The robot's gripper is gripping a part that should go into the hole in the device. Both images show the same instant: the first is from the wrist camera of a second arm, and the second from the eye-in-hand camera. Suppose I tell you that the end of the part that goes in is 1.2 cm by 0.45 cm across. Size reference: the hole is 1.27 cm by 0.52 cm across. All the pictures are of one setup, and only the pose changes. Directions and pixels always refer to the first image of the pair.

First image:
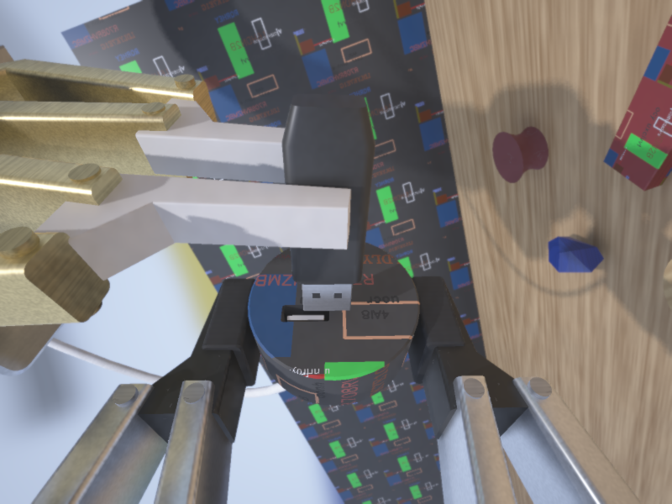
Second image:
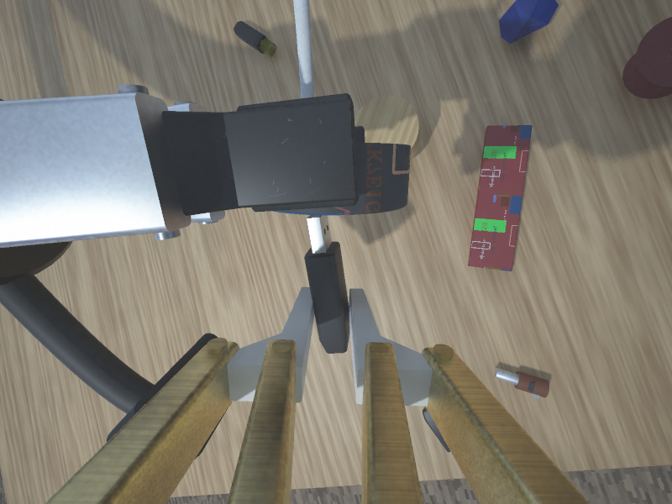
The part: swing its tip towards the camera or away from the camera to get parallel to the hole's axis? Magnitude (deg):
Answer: away, 8 degrees
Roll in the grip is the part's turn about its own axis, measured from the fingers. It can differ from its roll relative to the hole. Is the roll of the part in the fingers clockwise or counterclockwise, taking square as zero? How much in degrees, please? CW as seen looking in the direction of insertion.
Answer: counterclockwise, 8 degrees
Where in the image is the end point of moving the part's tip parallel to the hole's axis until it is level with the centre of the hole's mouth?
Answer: (327, 311)
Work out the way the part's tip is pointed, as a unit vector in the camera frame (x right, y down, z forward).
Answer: [-0.03, 0.78, 0.63]

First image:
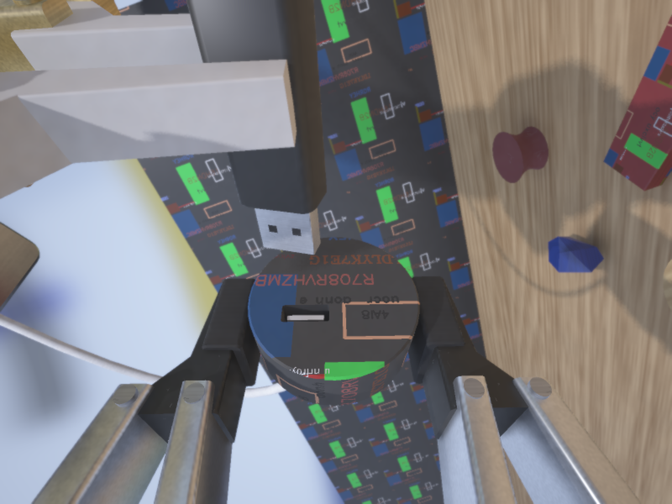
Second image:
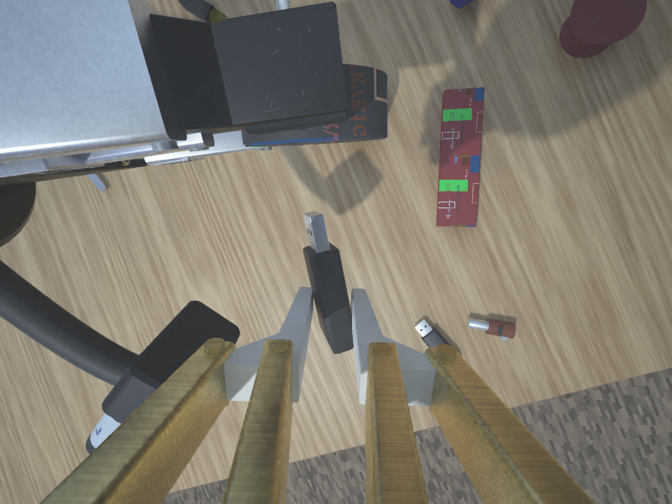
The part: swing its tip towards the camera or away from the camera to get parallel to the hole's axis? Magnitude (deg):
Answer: away, 8 degrees
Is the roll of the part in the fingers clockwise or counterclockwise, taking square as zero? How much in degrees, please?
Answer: clockwise, 16 degrees
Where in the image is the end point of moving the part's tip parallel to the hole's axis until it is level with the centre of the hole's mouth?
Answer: (300, 302)
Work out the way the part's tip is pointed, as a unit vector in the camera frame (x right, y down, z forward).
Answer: [0.04, 0.77, 0.63]
